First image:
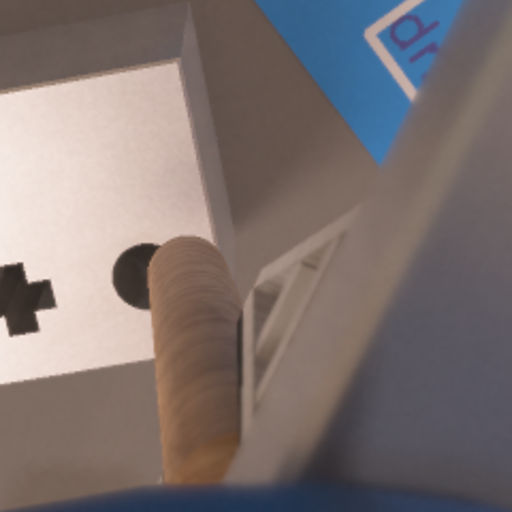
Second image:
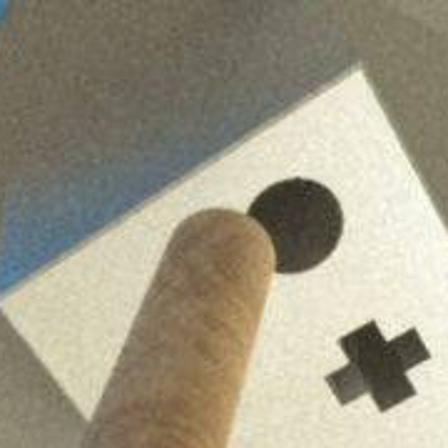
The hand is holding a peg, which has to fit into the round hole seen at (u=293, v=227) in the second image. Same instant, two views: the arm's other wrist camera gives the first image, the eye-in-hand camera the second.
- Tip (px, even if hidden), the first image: (187, 272)
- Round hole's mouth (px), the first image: (148, 277)
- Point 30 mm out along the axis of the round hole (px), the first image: (132, 380)
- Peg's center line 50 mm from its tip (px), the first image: (217, 395)
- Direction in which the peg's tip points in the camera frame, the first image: [-0.08, -0.06, 0.99]
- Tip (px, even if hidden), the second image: (221, 255)
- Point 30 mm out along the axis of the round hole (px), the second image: (336, 361)
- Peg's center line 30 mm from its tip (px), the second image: (168, 409)
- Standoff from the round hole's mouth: 14.1 mm
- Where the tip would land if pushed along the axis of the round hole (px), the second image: (210, 200)
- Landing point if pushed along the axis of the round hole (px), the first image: (190, 232)
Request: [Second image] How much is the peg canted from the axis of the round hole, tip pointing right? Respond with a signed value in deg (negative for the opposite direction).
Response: 12
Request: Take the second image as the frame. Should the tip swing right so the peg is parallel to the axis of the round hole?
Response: No
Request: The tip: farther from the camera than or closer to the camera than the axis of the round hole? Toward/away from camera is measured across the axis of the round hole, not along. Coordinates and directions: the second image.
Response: Closer
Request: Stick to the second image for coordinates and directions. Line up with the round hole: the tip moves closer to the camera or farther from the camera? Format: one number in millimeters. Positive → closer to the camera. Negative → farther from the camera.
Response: -5.6
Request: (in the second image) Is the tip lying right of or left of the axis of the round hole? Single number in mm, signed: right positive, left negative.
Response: -7.6
